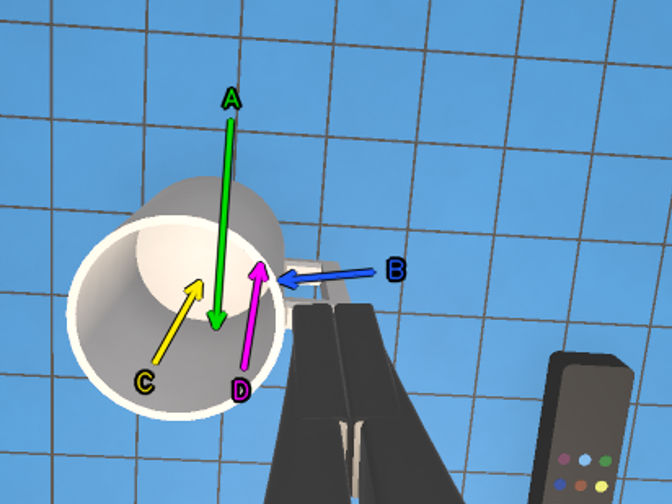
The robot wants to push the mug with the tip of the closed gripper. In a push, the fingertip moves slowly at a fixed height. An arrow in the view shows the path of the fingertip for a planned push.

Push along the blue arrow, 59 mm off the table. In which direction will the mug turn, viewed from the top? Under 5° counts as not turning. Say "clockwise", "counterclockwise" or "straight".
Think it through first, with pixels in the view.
The push goes from [372, 272] to [281, 280].
In the view, it goes mostly left.
The center of mass is at [209, 276]. Projected to the push's height, it's at [204, 289].
The push's line passes through the center of mass.
Pushing left, through the center of mass, slides it with almost no turn.
Answer: straight
